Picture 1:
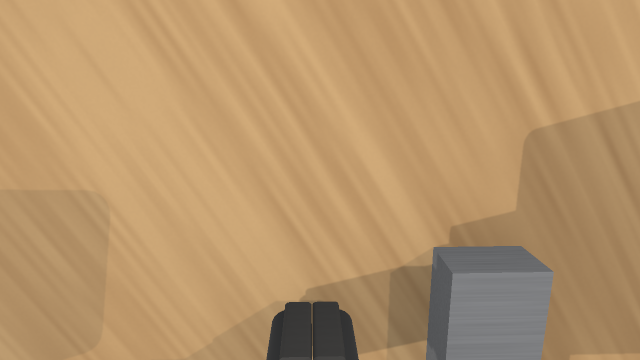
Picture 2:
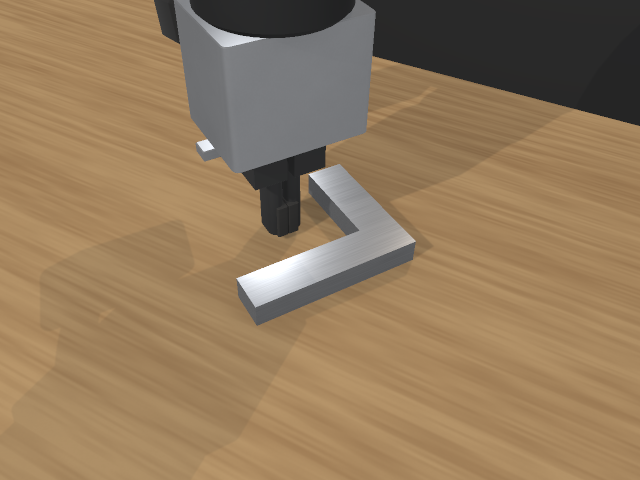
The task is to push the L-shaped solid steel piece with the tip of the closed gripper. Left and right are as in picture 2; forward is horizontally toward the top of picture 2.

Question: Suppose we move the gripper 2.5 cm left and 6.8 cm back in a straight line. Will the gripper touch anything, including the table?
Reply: Yes
